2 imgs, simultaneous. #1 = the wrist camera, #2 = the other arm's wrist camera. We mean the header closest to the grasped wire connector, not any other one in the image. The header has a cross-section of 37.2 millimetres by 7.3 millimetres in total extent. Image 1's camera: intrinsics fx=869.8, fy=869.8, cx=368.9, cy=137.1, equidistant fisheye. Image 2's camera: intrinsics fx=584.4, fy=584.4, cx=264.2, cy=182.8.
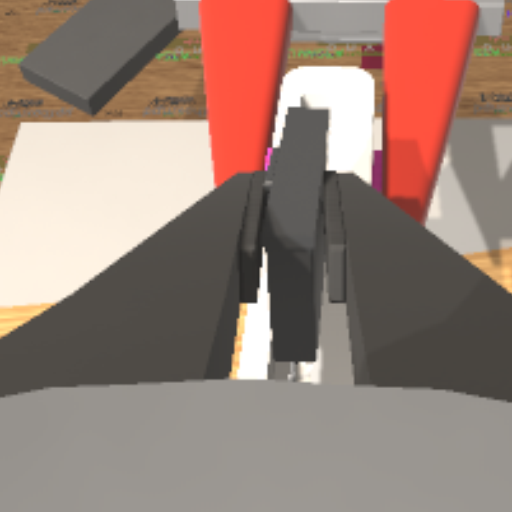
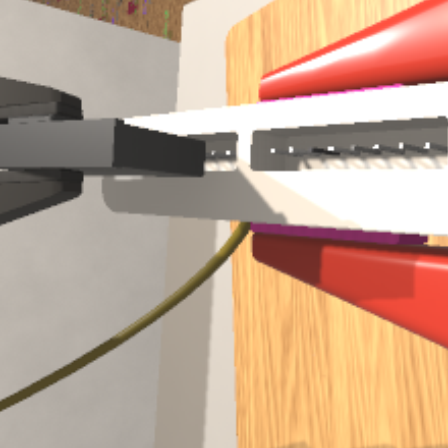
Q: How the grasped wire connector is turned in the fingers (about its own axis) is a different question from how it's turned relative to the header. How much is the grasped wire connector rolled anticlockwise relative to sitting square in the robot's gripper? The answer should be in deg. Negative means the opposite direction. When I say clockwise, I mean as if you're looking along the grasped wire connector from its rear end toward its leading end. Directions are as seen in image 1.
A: -4
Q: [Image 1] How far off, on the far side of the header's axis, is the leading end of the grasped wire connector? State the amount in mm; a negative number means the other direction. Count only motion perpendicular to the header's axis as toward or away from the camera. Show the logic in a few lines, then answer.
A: Image 1: leading end at [303, 288], header at [295, 302]
Image 2: leading end at [130, 159], header at [172, 153]
Let g be the gap along the axis, d the offset away from image 1's camera, and s the offset to the right in image 1
s ≈ 1.4 mm
In image 1 it looks 2.2 mm out along the axis: 0.62 g + 0.78 d - 0.01 s = 2.2
In image 2 it looks 8.0 mm out along the axis: 0.78 g - 0.6 d - 0.15 s = 8.0
Solving: g = 7.9 mm, d = -3.4 mm
Answer: -3.4
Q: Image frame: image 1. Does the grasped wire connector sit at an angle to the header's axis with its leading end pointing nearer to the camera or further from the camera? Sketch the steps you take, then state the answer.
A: If it were straight, the grasped wire connector would be seen about 39° from end-on
It's seen about 51° from end-on
Its rear end leans 51 - 39 = 12° further from the camera, so its leading end points nearer to the camera
Answer: Nearer
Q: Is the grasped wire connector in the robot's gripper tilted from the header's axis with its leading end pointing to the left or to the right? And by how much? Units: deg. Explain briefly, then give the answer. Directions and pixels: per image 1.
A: Leading end at [303, 288]
20 mm back along its center line: [299, 187]
If it were straight, that would be at [297, 204]
The difference has a component of 3.3 px to the right
At about 6.54 px/mm, that's 3.3 / 6.54 = 0.5 mm
Its rear end leans asin(0.5 / 20) = 1° that way, so its leading end points to the left
Answer: 1° left
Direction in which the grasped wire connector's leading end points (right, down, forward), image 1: [-0.02, 0.88, 0.48]
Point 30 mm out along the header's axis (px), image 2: [30, 135]
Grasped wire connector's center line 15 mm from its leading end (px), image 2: [71, 151]
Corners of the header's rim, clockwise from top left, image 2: [121, 139], [238, 131], [236, 171], [119, 172]
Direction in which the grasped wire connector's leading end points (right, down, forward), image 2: [0.50, 0.06, 0.87]
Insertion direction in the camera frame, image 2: [0.67, 0.06, 0.74]
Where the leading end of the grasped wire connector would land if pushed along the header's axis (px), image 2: [162, 163]
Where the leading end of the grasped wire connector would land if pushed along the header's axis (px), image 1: [305, 316]
